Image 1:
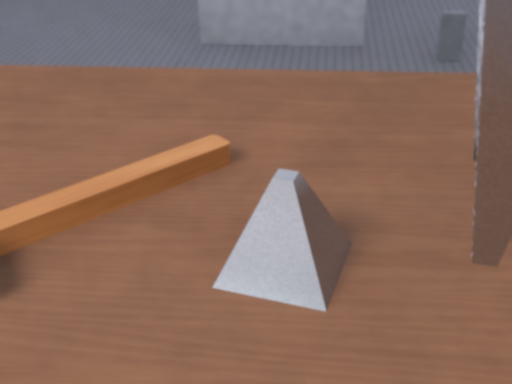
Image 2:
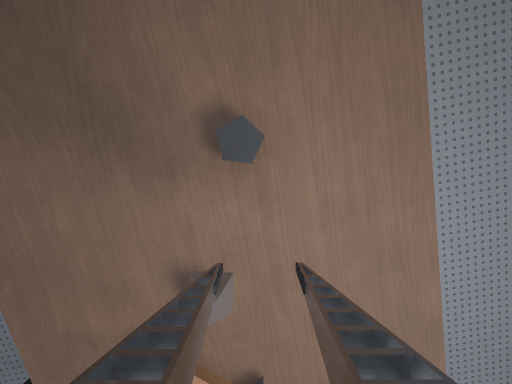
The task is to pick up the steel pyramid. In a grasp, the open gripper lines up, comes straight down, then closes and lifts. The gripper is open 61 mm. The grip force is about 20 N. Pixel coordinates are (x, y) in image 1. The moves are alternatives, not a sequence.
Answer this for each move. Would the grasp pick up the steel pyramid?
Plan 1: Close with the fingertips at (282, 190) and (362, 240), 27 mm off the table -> No
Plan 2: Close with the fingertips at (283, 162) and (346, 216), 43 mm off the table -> No
